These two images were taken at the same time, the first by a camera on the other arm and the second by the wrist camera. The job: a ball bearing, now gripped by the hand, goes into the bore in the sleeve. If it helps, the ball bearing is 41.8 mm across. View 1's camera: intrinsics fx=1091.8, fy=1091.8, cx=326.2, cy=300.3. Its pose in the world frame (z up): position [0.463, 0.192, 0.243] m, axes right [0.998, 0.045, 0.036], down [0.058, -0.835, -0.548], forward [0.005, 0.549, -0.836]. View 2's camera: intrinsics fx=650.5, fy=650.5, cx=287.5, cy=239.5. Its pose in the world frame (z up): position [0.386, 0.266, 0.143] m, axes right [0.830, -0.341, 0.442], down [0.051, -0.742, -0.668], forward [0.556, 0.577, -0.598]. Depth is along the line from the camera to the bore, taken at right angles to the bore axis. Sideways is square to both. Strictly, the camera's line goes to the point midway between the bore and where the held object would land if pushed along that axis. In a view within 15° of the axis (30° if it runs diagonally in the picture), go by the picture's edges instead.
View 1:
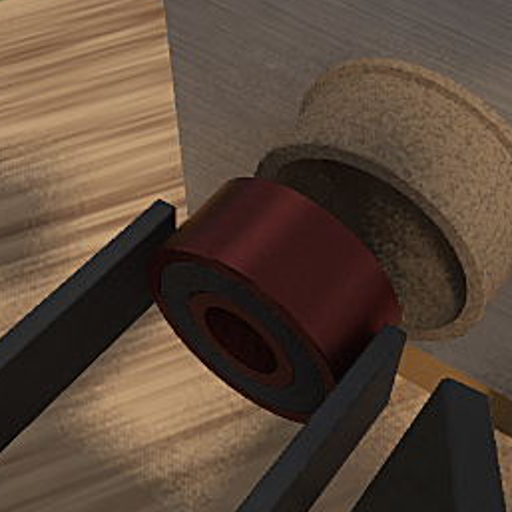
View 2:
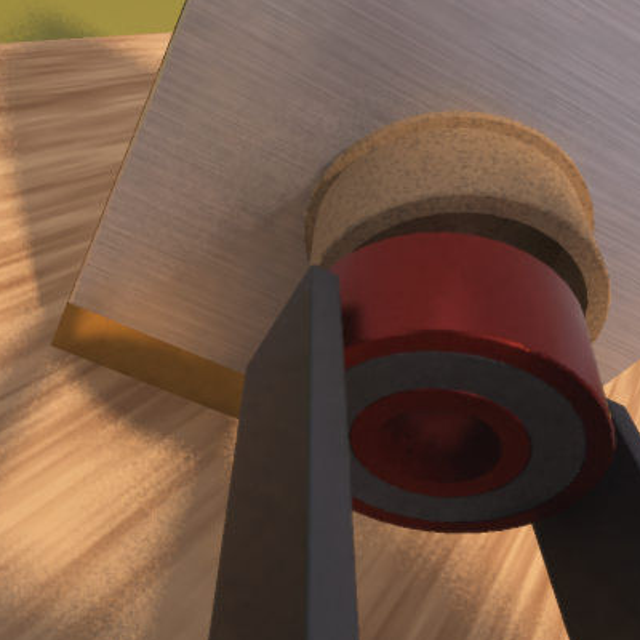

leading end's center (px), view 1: (303, 269)
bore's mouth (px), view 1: (363, 248)
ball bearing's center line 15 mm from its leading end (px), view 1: (252, 327)
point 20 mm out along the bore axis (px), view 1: (304, 326)
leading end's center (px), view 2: (436, 343)
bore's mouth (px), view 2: (452, 314)
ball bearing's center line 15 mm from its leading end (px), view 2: (437, 425)
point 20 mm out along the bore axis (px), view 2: (463, 412)
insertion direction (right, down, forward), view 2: [0.11, -0.62, 0.78]
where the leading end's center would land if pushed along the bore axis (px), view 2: (431, 291)
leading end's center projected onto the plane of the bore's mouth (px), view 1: (337, 226)
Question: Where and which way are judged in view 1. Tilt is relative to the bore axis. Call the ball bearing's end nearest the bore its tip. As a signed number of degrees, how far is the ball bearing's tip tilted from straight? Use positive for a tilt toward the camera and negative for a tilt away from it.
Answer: +1.7°
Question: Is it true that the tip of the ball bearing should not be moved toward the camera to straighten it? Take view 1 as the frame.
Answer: Yes
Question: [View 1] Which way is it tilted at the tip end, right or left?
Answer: right
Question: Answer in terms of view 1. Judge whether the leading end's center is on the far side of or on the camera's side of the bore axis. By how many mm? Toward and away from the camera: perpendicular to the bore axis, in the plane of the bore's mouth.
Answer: camera's side, 0.5 mm
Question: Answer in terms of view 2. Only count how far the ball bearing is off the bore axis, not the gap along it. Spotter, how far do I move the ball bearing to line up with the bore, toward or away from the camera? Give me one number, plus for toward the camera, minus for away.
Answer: -5.6 mm
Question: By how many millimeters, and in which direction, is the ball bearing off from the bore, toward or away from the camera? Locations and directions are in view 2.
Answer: 5.6 mm toward the camera
